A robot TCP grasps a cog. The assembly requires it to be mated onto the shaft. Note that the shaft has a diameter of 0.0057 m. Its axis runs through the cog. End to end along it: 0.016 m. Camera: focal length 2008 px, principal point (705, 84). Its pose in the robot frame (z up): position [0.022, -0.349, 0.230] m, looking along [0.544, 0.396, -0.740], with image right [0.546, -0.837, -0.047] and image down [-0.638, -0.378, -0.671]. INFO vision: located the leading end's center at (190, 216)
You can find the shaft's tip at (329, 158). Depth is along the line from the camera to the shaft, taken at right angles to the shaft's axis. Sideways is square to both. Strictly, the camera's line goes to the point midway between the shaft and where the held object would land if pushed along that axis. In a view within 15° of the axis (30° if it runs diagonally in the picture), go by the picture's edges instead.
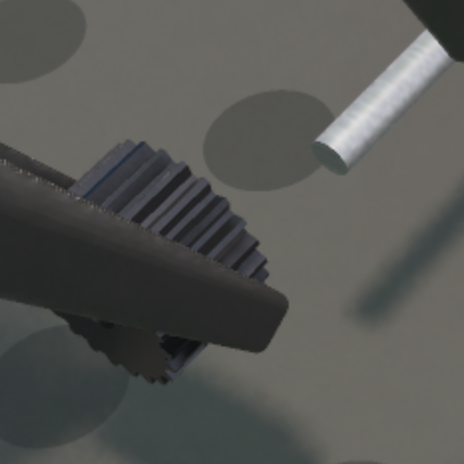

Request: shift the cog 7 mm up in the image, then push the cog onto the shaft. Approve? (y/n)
No. That move goes the wrong way. Move the cog 7 mm down in the image. Then guide it straight on.
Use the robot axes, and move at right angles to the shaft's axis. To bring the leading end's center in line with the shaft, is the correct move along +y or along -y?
-y
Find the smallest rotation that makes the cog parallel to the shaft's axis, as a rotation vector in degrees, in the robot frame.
[0, 0, 0]
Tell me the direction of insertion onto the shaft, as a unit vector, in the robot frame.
[1.00, 0.00, 0.00]
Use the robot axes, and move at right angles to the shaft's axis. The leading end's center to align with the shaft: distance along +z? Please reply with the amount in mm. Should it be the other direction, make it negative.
-4
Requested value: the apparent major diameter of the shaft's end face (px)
46 px
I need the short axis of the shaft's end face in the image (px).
19 px
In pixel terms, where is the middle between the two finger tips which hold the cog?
(181, 273)
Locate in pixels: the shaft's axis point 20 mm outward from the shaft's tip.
(221, 268)
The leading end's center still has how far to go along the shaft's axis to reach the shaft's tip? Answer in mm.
18 mm
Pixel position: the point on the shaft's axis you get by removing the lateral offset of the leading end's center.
(233, 255)
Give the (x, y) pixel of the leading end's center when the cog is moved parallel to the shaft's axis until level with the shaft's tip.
(288, 120)
